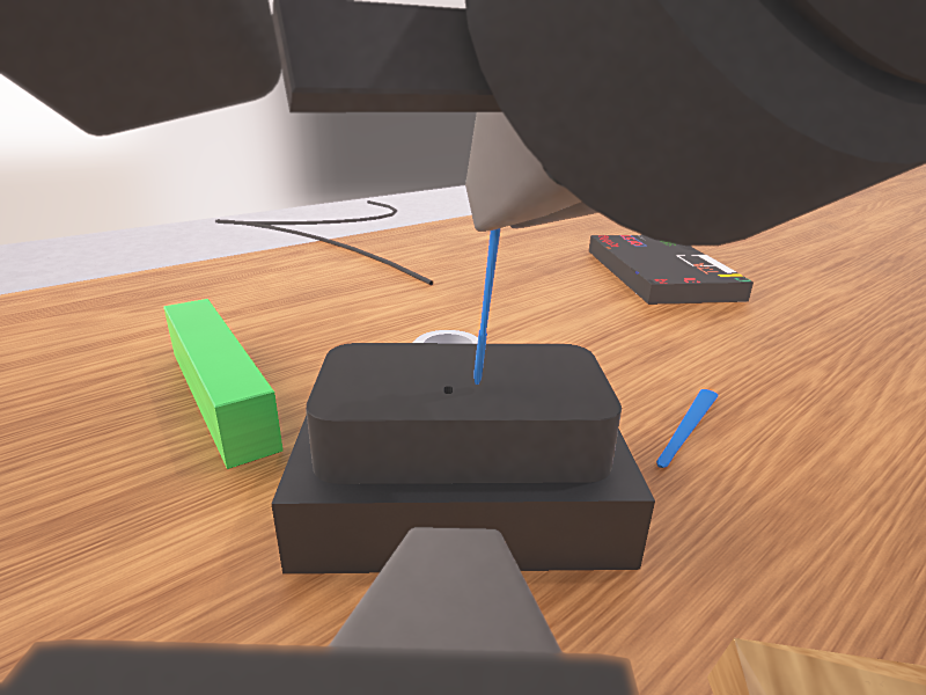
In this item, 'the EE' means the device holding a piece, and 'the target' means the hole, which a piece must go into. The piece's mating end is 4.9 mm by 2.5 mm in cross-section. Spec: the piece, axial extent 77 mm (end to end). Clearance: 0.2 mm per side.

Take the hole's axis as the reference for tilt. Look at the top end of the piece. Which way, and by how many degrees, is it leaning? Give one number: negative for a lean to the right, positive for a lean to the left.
-4°
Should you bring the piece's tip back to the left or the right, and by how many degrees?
The right, 4°
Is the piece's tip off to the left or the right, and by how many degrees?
The left, 4°
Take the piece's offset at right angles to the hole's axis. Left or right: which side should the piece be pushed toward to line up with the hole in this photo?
left
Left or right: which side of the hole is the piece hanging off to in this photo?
right
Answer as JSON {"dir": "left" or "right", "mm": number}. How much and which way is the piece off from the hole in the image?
{"dir": "right", "mm": 9.4}
